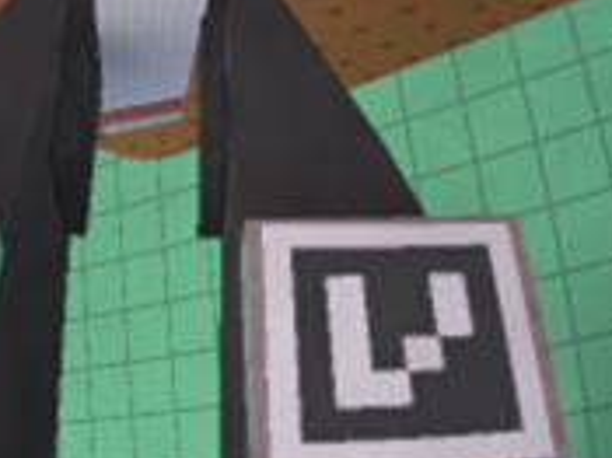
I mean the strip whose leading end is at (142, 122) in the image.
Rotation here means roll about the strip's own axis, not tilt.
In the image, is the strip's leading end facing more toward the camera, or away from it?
Away

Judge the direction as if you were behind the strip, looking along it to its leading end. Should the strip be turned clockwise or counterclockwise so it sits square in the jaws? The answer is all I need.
Clockwise
